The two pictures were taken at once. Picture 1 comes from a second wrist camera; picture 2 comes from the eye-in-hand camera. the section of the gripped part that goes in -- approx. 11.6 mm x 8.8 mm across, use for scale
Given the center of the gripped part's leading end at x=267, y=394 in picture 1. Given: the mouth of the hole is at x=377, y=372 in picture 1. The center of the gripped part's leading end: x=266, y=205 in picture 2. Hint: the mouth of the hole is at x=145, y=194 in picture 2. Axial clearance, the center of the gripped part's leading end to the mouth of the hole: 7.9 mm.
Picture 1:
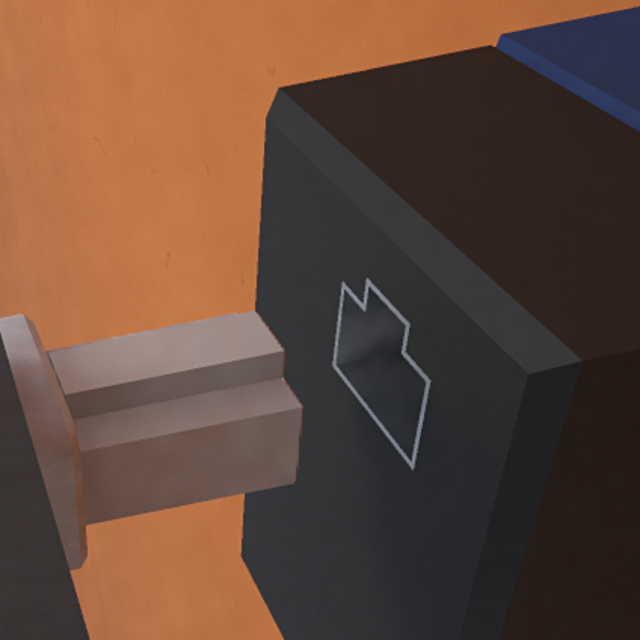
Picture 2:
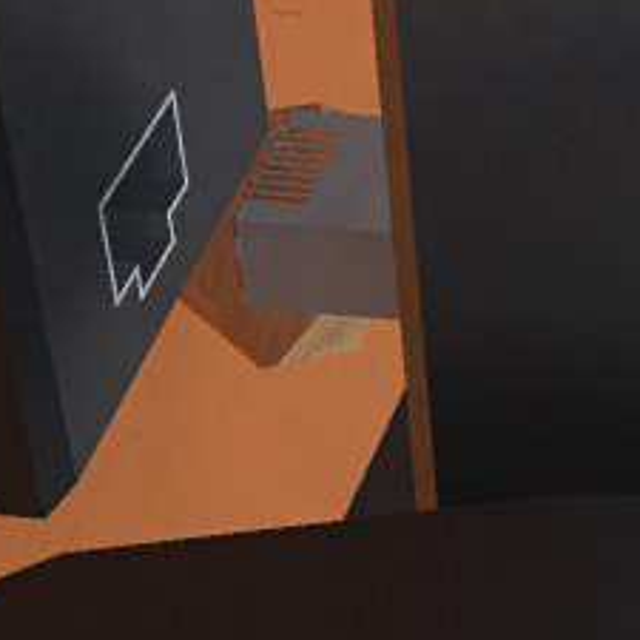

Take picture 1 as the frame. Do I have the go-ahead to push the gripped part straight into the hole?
Yes. It's lined up and straight, so push it straight in.
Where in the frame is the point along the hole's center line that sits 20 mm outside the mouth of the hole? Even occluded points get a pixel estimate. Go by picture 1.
x=98, y=428
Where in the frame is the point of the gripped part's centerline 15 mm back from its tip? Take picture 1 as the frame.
x=58, y=436
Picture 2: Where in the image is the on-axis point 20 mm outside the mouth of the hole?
x=456, y=219
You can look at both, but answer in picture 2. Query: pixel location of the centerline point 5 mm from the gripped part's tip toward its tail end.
x=344, y=211
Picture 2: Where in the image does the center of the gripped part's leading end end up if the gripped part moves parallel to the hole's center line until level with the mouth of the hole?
x=145, y=195
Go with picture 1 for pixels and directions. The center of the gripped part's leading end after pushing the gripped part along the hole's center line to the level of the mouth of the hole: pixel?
x=377, y=372
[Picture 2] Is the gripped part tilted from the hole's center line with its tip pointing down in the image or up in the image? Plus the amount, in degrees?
0°
